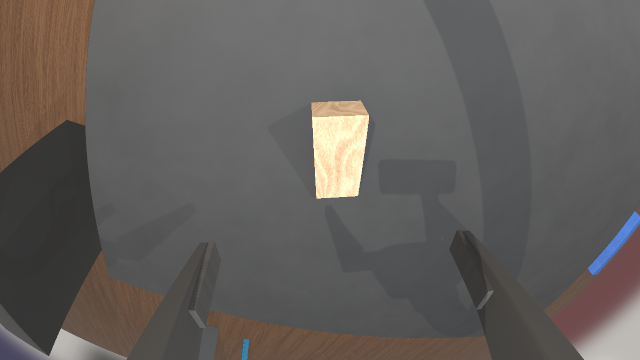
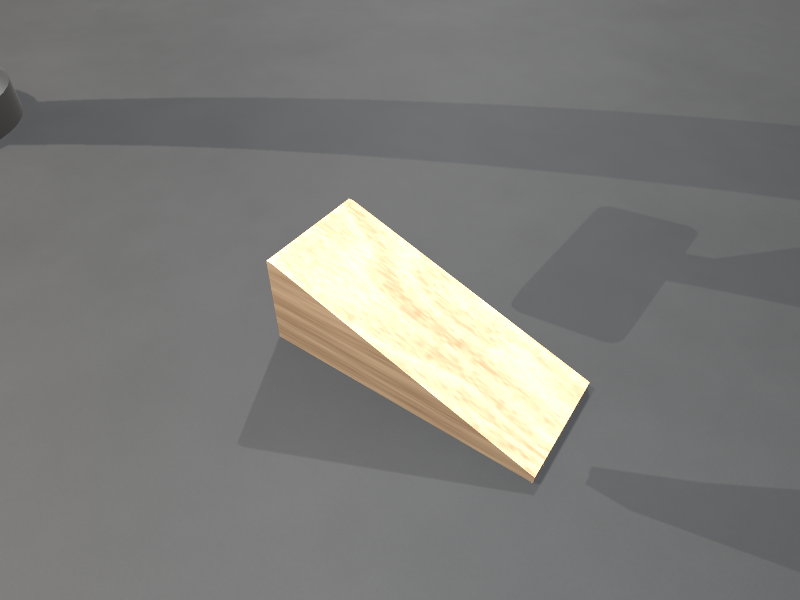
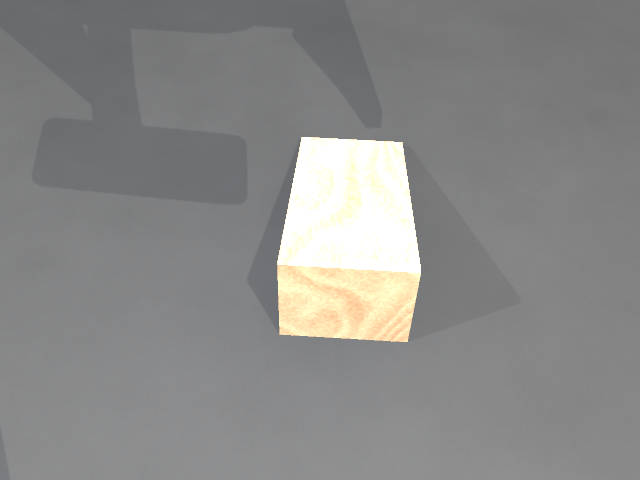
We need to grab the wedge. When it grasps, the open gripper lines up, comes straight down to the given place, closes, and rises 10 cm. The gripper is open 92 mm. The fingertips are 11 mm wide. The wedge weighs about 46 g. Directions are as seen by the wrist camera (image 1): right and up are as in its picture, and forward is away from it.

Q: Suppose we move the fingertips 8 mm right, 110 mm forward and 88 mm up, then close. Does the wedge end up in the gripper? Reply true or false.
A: false
